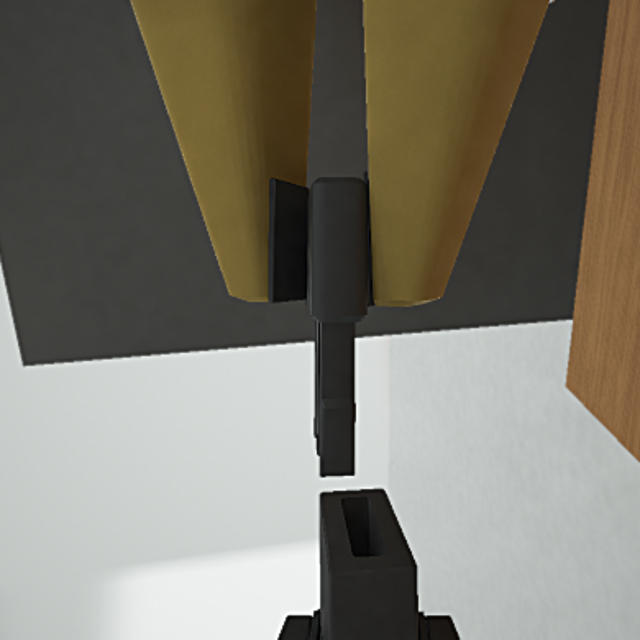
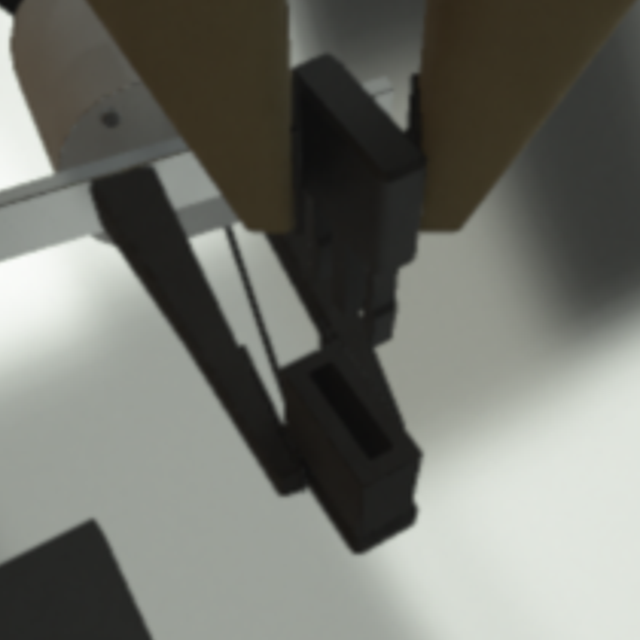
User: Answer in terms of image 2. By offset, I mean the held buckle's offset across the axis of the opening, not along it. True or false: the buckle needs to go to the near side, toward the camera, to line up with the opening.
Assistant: True

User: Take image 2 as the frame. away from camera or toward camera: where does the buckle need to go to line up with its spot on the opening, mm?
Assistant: toward camera, 11.9 mm

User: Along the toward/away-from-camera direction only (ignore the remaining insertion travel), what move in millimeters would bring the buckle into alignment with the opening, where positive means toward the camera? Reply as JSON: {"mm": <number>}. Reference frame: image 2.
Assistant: {"mm": 11.9}

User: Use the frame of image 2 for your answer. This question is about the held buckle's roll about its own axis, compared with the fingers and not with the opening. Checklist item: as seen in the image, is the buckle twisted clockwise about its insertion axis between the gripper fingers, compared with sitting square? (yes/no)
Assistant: No

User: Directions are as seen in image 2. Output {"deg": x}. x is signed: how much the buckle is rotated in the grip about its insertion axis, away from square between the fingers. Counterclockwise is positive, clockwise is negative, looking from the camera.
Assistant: {"deg": 31}

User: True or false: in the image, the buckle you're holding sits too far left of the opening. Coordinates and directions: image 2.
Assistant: True

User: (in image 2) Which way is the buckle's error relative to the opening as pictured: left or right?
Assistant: Left
